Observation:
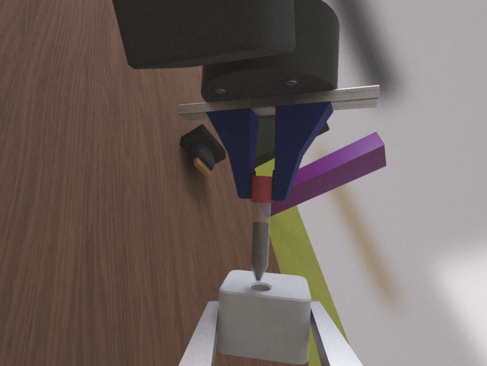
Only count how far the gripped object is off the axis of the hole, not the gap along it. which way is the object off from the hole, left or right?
left
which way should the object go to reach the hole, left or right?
right
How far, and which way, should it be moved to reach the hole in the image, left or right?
1.4 mm right
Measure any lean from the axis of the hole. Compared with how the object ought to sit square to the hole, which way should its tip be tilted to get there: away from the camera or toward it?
Away from the camera
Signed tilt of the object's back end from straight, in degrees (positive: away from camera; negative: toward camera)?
+3°
